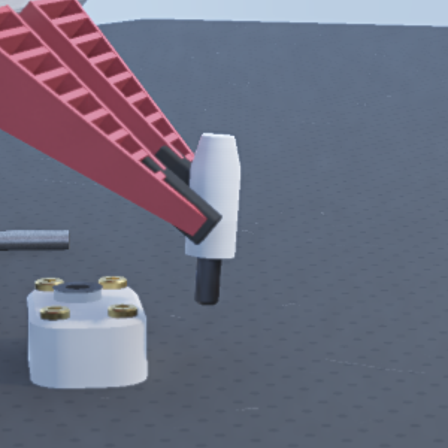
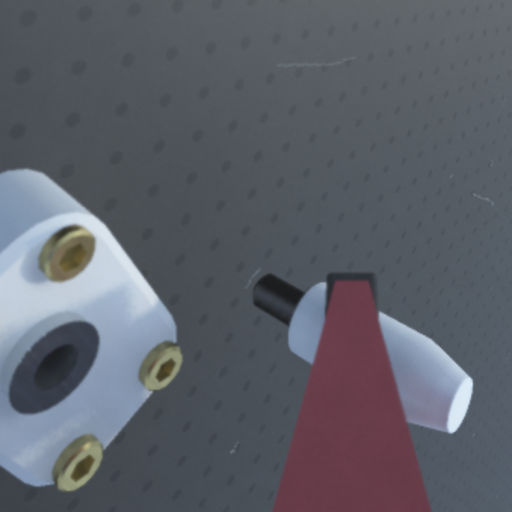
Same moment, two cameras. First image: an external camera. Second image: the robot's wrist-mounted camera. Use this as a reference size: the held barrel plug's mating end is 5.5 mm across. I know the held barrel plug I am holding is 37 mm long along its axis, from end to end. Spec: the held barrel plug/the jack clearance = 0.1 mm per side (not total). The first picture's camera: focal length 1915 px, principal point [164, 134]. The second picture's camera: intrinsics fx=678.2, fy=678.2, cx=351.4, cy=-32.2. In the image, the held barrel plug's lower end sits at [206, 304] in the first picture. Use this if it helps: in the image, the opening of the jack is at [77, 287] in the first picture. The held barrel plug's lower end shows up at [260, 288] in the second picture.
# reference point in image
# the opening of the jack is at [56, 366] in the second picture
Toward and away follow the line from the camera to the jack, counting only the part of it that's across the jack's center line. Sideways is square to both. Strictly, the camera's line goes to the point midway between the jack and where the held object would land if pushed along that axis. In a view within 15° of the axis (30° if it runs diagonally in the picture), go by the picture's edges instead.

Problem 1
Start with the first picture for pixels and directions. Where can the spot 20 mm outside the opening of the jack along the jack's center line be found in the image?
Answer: [76, 201]
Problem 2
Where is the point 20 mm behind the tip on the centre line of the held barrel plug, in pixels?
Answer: [212, 214]
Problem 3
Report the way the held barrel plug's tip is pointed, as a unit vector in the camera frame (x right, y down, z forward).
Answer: [-0.07, 0.99, 0.08]
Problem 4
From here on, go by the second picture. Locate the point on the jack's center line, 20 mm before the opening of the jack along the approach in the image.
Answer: [150, 475]
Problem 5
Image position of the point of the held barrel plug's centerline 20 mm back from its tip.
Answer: [357, 344]
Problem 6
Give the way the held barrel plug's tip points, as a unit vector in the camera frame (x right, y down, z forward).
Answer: [-0.81, -0.16, 0.57]
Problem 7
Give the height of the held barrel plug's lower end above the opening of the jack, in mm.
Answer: 0
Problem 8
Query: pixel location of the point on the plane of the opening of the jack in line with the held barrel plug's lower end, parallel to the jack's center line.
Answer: [259, 287]
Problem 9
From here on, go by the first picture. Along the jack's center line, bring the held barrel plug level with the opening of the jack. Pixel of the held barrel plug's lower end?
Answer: [206, 305]
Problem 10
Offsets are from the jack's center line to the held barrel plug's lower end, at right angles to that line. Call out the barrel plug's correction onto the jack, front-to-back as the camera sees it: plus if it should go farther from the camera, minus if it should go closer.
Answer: +22 mm
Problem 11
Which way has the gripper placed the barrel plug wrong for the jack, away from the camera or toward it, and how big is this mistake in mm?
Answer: Toward the camera, 22 mm.
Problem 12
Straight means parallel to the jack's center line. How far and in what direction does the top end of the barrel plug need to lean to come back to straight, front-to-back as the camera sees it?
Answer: 2.5° toward the camera
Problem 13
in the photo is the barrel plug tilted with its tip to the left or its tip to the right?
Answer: left
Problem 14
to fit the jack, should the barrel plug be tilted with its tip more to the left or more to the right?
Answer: right
